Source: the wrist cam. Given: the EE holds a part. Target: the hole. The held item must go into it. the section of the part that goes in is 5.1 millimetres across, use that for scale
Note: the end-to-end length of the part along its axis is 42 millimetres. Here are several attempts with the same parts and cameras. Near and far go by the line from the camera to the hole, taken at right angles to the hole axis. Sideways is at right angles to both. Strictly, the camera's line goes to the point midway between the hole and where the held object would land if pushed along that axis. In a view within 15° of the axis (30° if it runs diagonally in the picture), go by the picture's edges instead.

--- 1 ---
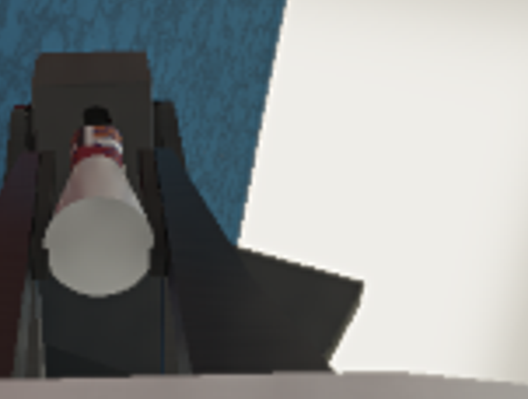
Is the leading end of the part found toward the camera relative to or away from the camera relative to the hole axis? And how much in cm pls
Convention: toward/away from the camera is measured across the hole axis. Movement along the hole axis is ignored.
0.00 cm

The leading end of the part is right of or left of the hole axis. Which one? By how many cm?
0.00 cm

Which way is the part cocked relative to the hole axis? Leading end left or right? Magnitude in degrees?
0 degrees

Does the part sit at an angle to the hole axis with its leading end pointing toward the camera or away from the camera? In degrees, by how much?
0 degrees

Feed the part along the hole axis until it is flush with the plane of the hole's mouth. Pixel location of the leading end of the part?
[96, 120]

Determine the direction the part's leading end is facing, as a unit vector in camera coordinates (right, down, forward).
[-0.02, -0.41, 0.91]

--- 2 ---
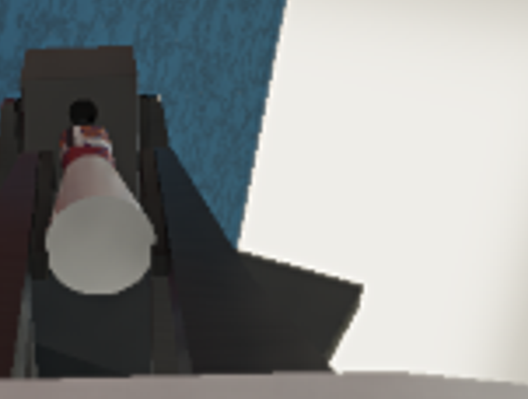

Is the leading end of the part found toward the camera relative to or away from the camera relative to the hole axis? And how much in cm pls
Away, 0.01 cm

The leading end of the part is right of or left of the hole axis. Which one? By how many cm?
0.00 cm

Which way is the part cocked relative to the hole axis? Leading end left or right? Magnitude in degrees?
Left, 3 degrees

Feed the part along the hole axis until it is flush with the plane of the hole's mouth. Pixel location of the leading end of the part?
[83, 113]

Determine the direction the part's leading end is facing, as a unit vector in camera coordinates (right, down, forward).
[-0.08, -0.41, 0.91]

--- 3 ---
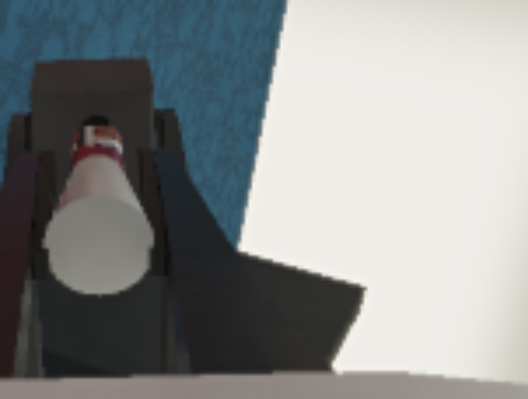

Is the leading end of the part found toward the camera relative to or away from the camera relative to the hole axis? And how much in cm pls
0.00 cm

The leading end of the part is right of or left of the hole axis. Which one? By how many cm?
0.00 cm

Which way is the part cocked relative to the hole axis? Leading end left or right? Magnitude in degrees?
0 degrees

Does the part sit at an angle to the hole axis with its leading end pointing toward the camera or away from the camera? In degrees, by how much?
0 degrees

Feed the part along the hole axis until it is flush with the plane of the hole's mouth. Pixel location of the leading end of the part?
[96, 129]

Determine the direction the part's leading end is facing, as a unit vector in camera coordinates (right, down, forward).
[-0.02, -0.41, 0.91]

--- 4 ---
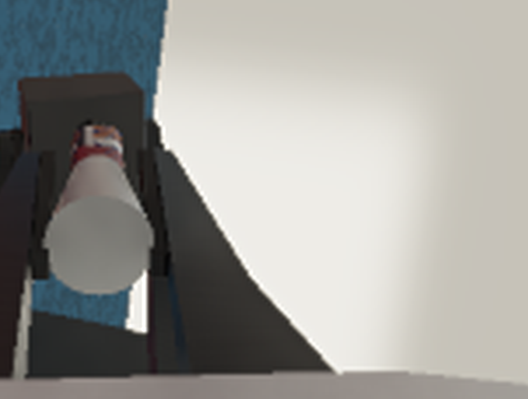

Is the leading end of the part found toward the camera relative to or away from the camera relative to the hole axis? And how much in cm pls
Toward, 0.15 cm

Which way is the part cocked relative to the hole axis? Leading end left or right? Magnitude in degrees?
Right, 10 degrees

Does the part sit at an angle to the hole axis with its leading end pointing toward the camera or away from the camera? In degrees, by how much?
Toward, 1 degree

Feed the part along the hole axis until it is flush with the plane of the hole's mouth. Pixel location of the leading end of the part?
[90, 124]

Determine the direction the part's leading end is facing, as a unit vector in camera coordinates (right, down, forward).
[-0.02, -0.41, 0.91]

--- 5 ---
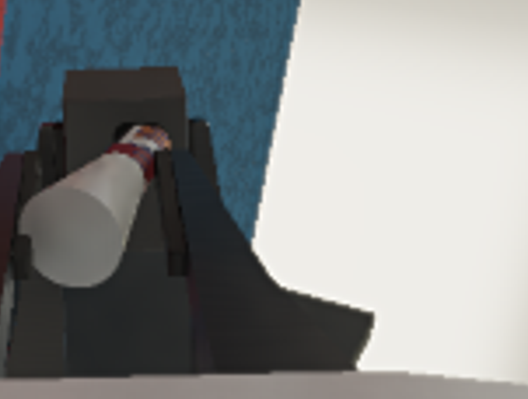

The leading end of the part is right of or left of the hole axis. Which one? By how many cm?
Right, 0.41 cm

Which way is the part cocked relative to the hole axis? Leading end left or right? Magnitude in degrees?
Right, 18 degrees

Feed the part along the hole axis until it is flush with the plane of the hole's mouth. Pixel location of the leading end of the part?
[152, 134]

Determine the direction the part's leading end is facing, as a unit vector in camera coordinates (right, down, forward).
[0.29, -0.38, 0.88]

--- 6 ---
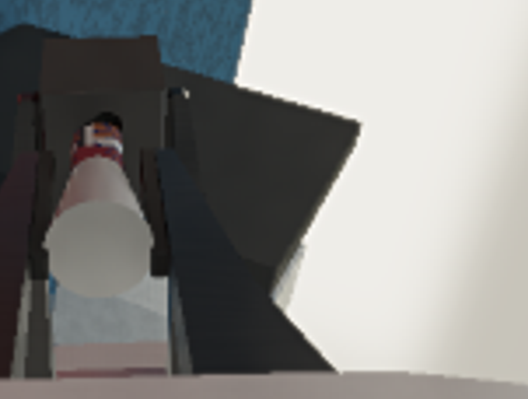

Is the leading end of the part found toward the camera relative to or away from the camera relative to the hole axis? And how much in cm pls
0.00 cm

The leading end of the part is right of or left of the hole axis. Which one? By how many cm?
Left, 0.18 cm

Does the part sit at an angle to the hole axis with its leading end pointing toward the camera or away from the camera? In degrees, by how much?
Away, 10 degrees

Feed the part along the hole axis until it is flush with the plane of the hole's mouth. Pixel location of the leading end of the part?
[96, 126]

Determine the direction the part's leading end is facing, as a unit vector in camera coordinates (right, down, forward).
[-0.02, -0.43, 0.90]
